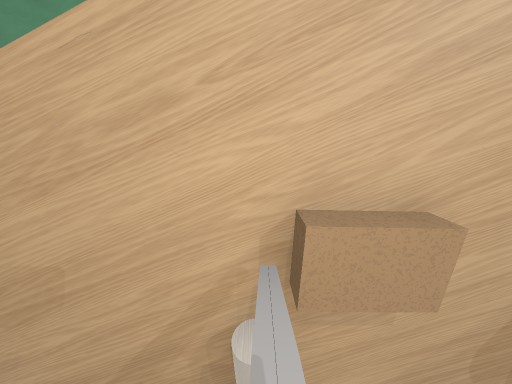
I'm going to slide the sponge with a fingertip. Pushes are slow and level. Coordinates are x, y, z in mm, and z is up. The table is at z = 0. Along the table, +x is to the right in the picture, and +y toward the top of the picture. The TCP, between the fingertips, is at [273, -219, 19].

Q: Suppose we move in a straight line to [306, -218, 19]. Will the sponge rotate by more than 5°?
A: No.

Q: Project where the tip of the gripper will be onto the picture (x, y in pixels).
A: [315, 266]

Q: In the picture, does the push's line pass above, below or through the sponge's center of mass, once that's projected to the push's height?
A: Through it
